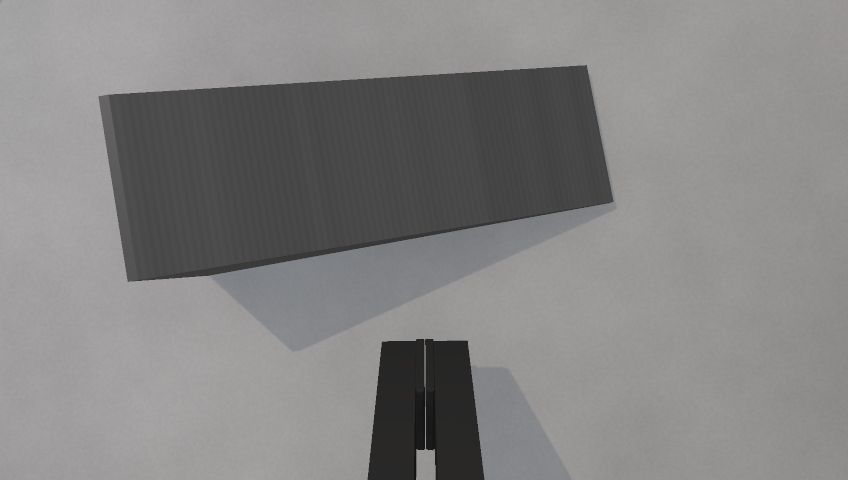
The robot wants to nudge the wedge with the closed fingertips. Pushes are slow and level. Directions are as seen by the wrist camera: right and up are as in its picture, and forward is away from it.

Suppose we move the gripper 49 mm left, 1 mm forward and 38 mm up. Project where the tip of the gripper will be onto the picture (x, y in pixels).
(221, 208)

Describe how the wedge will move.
It slides, and turns clockwise by about 20° (seen from above).
